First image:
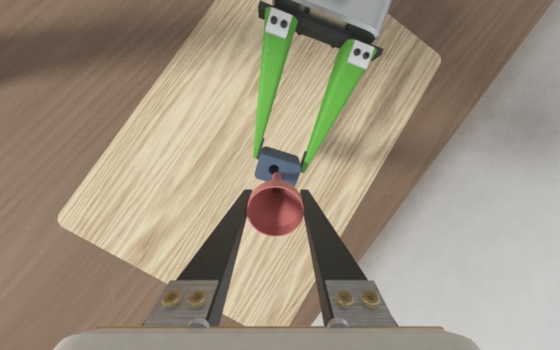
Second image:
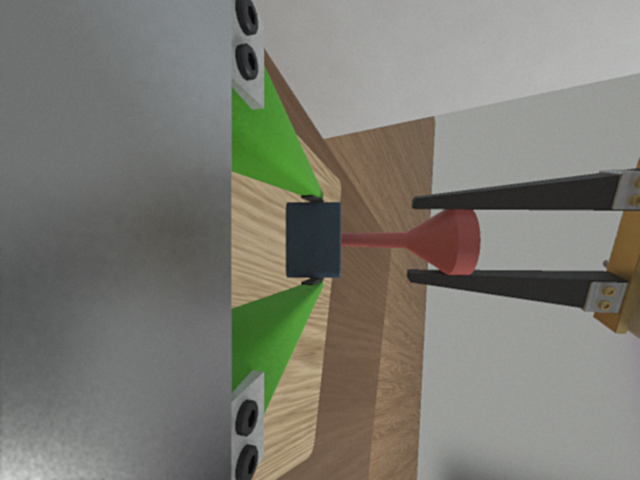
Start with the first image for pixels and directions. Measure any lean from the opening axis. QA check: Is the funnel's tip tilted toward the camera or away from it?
The tip is tilted 3° away from the camera.

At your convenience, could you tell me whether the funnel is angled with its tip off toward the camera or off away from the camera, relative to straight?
Away

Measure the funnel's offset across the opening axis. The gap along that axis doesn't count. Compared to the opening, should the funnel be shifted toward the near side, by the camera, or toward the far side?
Toward the near side, 6 mm.

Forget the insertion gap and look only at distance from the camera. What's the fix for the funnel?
Move it toward the camera.

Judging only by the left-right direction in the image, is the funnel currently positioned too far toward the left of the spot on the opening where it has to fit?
No
